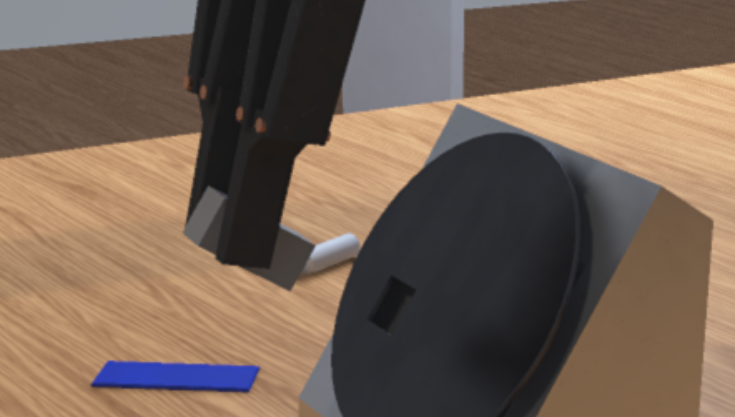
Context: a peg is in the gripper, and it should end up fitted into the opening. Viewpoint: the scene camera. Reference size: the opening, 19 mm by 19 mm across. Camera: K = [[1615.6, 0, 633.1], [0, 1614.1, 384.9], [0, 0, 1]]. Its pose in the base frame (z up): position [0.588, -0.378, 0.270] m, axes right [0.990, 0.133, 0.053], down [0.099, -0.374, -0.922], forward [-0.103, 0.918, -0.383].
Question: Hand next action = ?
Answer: Tilt the peg's back end 7 deg nearer to the camera, pivoting on its leading end. Move the peg 1.7 mm toward the top of the picture. Then guide it straight in.
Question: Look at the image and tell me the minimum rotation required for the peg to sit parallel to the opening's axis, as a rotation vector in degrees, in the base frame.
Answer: [3, 2, 6]
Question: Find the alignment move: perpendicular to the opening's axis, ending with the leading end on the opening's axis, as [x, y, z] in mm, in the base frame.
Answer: [0.7, 0.6, 1.4]
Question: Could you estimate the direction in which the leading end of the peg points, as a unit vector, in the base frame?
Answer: [0.68, 0.50, -0.54]
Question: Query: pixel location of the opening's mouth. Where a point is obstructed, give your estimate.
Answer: [391, 304]
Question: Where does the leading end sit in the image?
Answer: [294, 261]
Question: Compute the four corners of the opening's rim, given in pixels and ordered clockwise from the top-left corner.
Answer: [391, 274], [416, 289], [391, 335], [367, 319]
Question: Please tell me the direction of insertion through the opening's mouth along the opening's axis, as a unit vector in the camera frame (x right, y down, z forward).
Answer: [0.64, 0.34, 0.69]
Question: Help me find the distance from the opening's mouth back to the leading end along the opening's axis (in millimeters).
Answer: 44.5
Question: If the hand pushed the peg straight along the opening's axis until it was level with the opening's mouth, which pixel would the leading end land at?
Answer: [389, 308]
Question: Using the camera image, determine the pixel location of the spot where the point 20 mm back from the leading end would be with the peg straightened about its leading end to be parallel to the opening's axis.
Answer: [248, 239]
